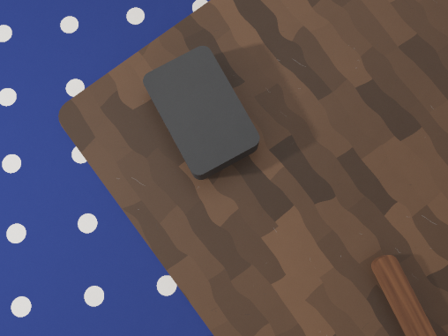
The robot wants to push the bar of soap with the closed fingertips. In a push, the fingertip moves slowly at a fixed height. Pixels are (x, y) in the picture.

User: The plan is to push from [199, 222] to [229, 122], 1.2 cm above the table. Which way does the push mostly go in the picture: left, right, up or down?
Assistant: up

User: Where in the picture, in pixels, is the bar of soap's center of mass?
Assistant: [201, 113]

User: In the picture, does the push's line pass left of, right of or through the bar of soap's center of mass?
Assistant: Right of it

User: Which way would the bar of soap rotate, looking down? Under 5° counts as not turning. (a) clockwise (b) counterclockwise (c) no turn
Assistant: b
